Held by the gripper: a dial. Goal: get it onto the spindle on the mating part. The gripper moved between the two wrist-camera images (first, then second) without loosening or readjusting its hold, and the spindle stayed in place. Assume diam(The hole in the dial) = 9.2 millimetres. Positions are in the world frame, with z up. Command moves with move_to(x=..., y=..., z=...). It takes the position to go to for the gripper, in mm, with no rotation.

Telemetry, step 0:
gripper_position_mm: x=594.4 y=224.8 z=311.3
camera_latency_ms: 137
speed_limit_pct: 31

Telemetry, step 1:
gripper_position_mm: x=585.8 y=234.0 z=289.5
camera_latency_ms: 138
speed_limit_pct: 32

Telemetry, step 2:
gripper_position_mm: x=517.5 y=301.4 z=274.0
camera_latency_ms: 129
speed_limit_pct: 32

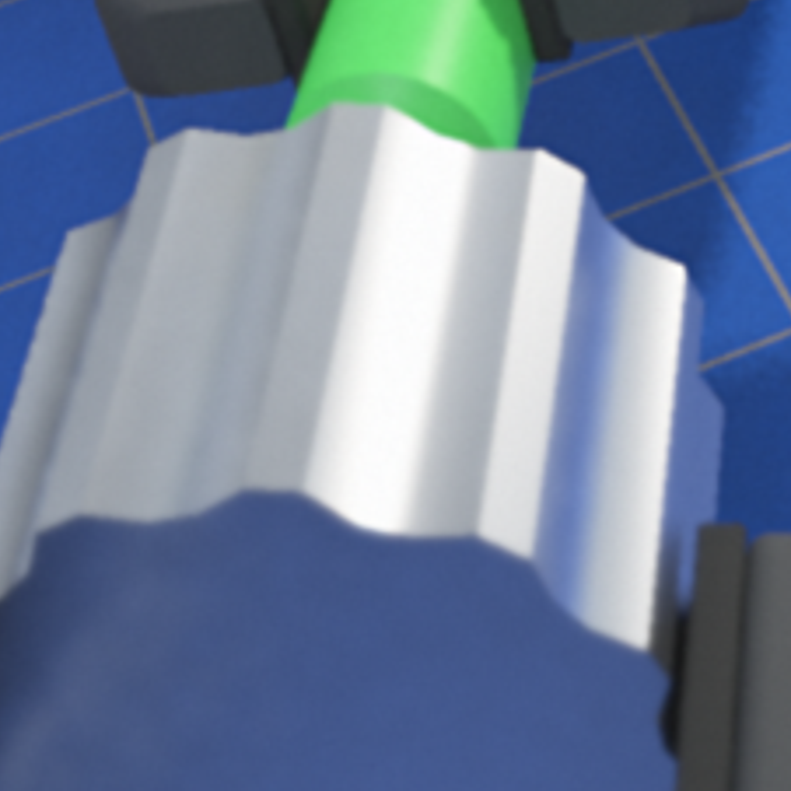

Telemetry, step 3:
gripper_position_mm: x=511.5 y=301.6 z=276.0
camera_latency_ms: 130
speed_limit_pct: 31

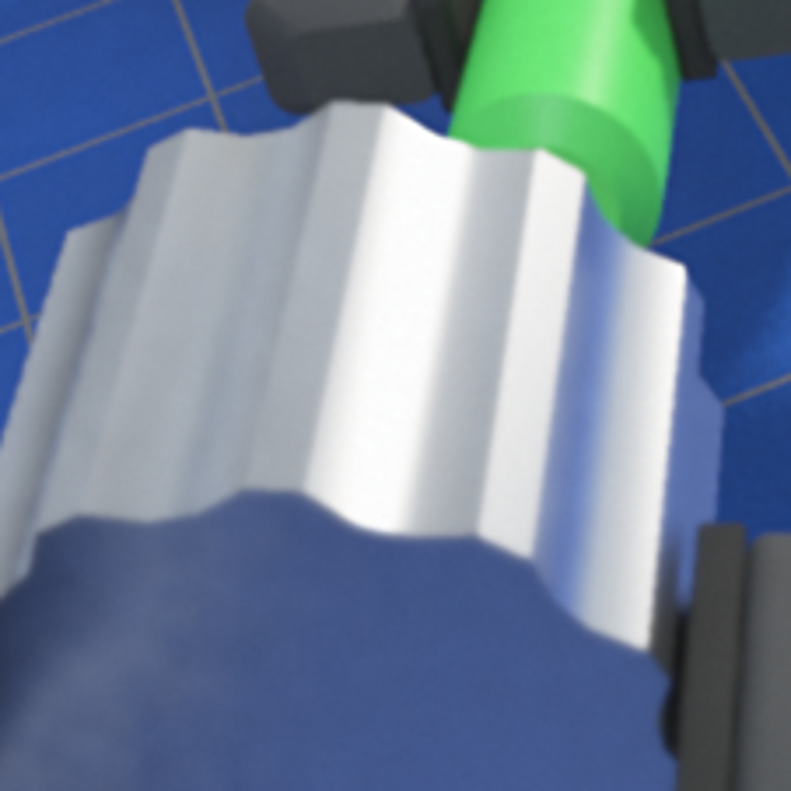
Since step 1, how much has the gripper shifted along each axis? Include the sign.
x=-74.3 y=67.6 z=-13.5
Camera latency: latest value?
130 ms
